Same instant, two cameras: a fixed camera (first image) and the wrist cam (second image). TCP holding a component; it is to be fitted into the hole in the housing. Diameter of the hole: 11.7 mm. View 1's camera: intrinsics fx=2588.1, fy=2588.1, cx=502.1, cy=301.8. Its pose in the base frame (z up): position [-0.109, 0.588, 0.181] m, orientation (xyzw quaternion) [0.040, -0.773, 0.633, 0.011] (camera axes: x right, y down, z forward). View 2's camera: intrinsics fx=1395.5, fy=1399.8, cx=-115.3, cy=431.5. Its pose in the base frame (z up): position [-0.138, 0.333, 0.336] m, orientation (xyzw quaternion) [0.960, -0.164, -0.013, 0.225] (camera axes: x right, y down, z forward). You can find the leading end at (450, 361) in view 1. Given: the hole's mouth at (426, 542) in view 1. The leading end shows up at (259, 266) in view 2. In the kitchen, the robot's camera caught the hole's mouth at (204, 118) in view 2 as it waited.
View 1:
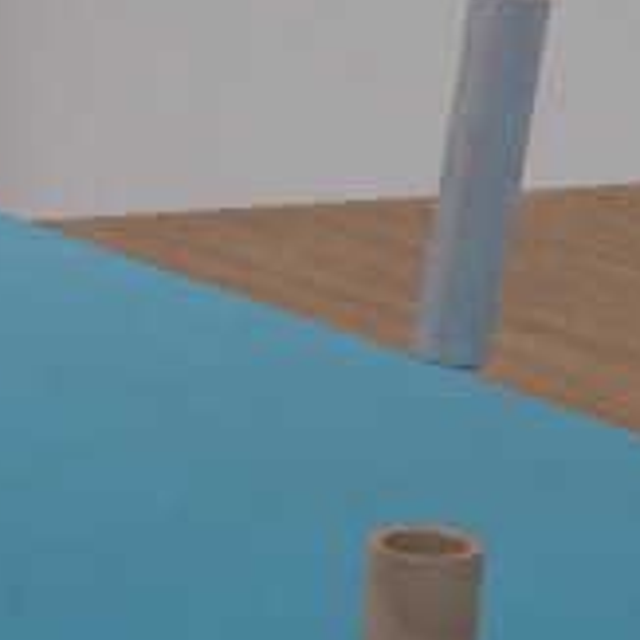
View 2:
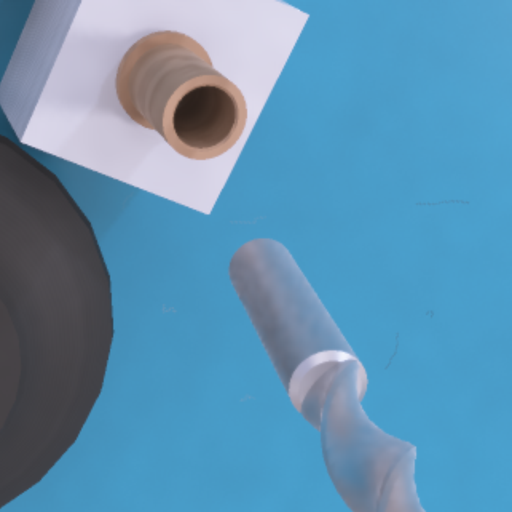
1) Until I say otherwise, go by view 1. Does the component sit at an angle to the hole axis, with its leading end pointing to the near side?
No
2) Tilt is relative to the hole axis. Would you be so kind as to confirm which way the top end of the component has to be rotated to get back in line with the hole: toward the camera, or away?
Away
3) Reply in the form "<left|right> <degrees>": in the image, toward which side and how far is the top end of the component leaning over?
right 5
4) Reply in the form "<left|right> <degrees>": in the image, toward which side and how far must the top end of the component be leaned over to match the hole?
left 5
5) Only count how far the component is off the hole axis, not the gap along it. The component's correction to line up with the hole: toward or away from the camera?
Toward
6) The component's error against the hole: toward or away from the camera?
Away
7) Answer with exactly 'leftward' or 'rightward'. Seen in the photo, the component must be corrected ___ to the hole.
leftward
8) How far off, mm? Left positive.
-1.8 mm
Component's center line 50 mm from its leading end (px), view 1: (507, 15)
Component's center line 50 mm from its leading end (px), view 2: (323, 377)
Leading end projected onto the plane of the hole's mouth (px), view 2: (229, 232)
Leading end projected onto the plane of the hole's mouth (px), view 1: (441, 496)
